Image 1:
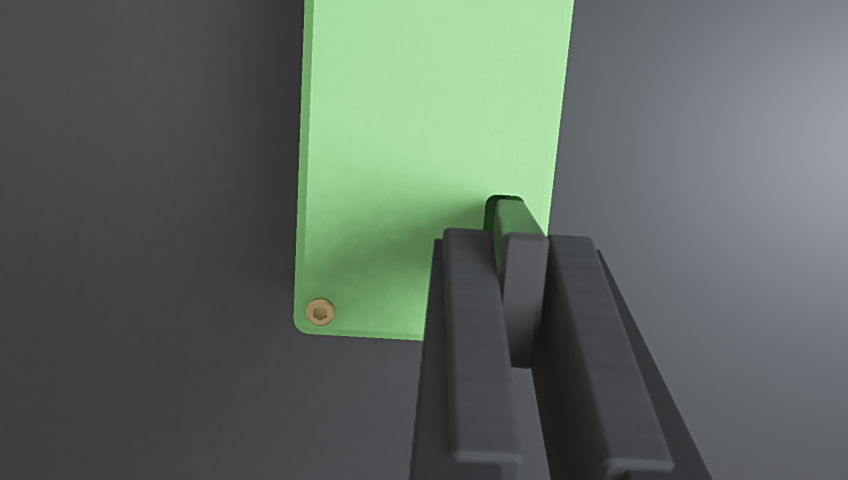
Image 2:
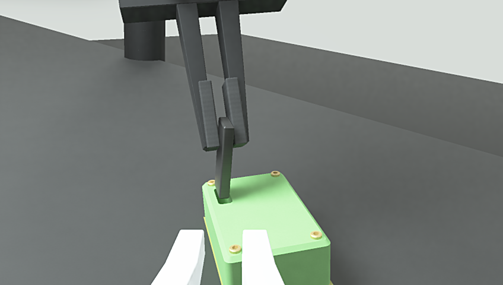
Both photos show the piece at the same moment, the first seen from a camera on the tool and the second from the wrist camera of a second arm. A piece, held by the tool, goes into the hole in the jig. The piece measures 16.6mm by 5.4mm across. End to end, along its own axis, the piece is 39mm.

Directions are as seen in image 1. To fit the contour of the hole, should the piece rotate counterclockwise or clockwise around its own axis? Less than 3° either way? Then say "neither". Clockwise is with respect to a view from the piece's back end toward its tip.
neither
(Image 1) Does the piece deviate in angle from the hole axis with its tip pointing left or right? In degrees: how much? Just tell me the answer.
right, 7°
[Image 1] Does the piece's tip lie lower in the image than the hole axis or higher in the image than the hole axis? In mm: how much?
higher, 0.4 mm
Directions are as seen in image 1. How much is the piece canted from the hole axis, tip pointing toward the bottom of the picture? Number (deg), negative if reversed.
1
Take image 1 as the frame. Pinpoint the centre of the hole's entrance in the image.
(501, 244)
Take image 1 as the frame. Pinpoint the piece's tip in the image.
(506, 244)
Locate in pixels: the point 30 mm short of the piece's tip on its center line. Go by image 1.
(515, 284)
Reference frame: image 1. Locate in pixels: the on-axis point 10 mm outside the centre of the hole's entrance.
(510, 256)
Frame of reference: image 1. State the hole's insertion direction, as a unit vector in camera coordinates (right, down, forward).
[-0.04, -0.18, 0.98]
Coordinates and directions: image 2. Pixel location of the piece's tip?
(221, 192)
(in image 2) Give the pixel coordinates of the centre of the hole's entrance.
(222, 195)
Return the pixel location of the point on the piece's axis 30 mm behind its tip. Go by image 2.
(225, 138)
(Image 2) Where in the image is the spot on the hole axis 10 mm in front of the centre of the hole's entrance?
(221, 178)
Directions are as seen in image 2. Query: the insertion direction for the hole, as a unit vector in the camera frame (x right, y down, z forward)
[0.05, 0.93, 0.36]
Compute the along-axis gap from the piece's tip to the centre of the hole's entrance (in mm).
2.4 mm
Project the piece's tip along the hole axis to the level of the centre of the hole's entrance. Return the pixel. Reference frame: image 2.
(222, 196)
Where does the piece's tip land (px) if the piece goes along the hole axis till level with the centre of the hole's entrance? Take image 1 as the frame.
(504, 242)
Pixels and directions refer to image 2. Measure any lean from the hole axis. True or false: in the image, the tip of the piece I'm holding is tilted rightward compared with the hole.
False
